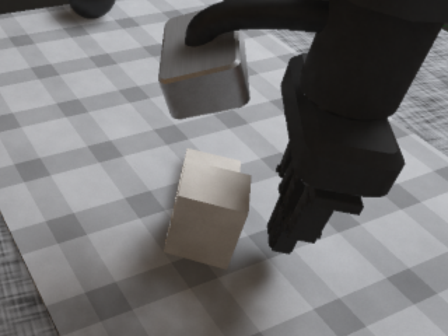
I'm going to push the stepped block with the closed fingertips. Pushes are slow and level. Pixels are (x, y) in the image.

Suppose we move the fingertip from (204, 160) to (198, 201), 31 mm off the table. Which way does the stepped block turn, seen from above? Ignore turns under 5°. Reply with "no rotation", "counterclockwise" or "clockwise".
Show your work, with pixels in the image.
In the image, it goes mostly down.
The center of mass is at (206, 205). Projected to the push's height, it's at (211, 190).
The push's line passes left of the center of mass.
Pushing down, left of the center of mass, turns it counterclockwise.
Answer: counterclockwise
